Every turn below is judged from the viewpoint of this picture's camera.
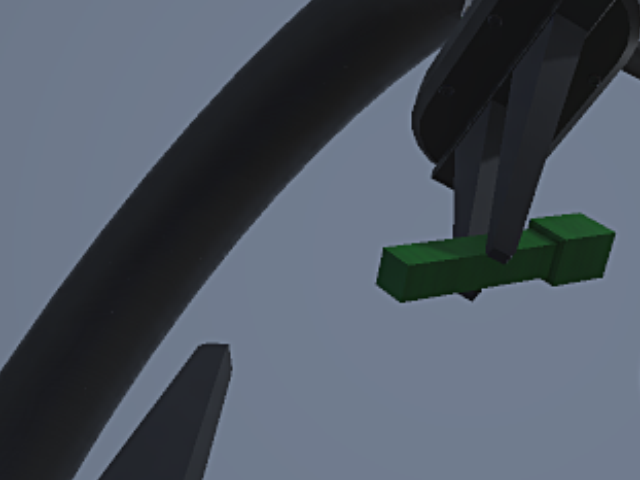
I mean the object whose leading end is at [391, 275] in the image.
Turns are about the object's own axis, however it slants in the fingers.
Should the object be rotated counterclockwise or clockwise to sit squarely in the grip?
Clockwise
